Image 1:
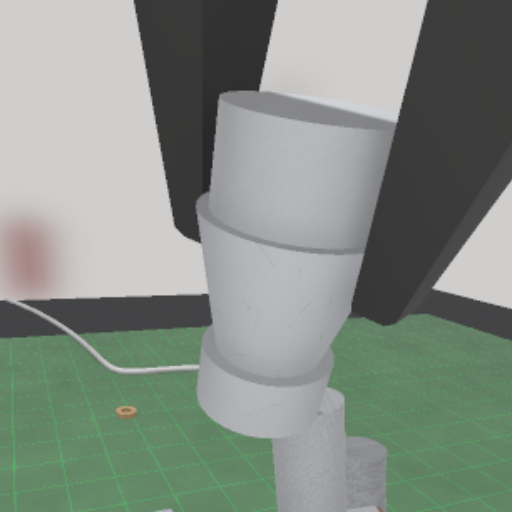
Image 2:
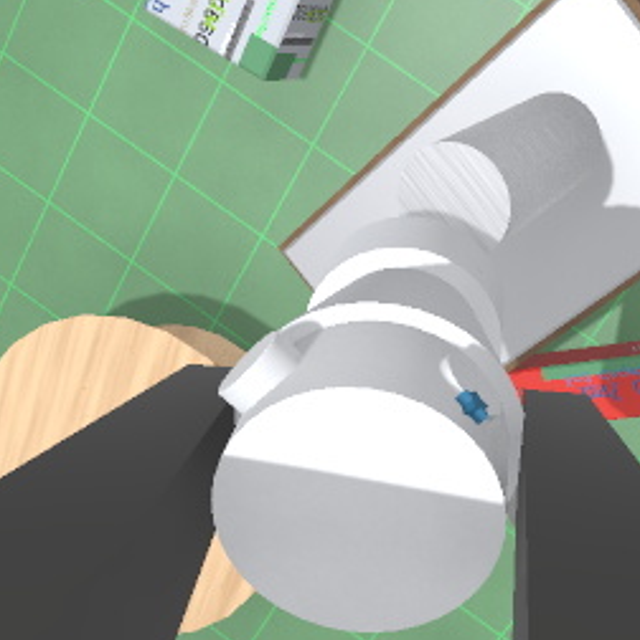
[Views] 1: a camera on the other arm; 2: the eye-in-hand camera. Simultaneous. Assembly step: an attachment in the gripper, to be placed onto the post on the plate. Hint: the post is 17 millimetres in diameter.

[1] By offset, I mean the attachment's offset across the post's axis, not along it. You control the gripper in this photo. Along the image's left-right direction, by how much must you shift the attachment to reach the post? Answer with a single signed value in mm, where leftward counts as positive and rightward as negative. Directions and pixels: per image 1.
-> -10.5 mm
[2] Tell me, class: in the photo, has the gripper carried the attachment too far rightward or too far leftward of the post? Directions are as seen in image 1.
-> It has carried it too far leftward.
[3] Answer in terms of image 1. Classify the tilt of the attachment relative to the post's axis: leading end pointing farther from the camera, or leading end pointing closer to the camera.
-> farther
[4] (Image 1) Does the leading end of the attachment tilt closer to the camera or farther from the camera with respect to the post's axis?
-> farther
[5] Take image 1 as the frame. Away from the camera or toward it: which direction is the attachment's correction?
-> Away from the camera.
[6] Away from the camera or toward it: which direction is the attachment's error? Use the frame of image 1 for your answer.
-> Toward the camera.
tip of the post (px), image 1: [306, 400]
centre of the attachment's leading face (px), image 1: [257, 397]
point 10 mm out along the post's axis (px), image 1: [304, 358]
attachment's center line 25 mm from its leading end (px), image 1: [280, 287]
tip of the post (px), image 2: [452, 203]
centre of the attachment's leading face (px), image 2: [411, 303]
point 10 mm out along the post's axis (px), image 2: [422, 221]
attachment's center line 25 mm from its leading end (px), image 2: [391, 385]
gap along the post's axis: 5.7 mm
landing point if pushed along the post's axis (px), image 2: [428, 291]
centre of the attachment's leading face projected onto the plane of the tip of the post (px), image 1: [259, 421]
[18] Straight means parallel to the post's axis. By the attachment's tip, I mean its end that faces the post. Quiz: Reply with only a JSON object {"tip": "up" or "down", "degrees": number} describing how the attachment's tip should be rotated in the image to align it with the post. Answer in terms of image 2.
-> {"tip": "down", "degrees": 3}
